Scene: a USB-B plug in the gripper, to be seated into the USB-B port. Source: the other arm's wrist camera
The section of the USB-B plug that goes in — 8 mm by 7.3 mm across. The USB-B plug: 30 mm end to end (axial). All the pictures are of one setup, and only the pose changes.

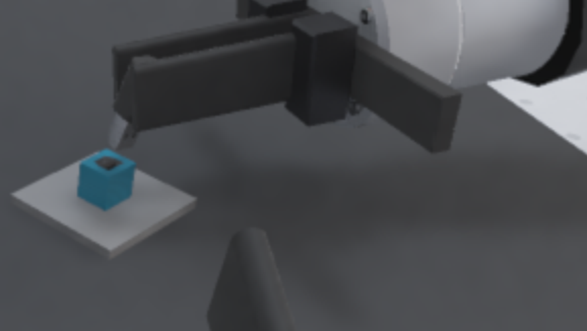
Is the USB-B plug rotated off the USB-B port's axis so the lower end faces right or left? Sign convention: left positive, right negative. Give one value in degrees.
15

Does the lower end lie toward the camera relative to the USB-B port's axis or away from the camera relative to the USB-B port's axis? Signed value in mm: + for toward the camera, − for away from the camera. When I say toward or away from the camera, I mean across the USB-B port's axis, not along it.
3

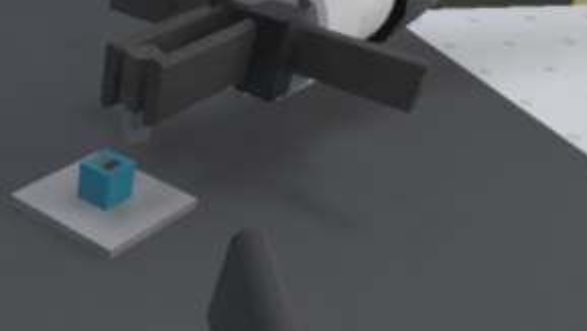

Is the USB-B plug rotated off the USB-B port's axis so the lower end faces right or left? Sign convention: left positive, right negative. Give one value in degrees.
-1

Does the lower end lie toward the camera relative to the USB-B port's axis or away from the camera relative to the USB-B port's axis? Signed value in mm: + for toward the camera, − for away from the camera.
2

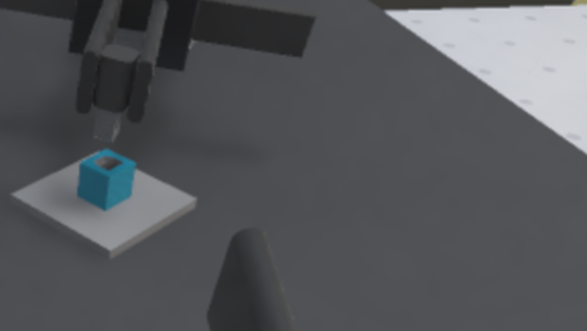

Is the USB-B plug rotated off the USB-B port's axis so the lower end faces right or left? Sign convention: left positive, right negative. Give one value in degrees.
3

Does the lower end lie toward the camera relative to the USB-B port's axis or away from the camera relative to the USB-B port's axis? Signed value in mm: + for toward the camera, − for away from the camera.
1

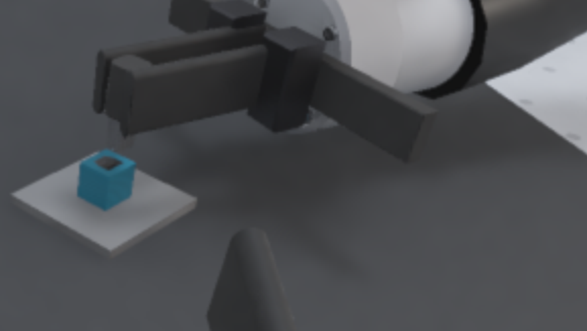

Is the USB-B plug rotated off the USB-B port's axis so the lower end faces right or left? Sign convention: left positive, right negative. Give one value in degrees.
2

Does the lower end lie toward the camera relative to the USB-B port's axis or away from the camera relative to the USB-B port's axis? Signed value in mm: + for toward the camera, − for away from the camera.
2

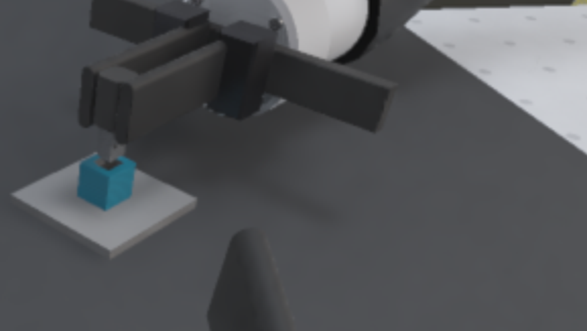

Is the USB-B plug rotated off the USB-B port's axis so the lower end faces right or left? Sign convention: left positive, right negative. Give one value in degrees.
0

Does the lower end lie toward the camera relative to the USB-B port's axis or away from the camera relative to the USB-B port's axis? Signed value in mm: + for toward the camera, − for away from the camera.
0

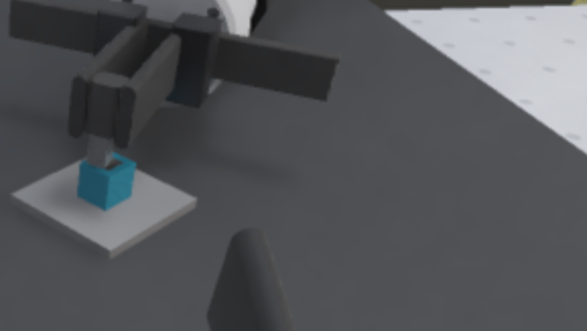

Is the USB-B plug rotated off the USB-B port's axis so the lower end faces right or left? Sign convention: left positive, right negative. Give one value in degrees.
2

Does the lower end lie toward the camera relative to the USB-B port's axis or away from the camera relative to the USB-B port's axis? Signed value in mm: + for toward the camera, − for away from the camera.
4
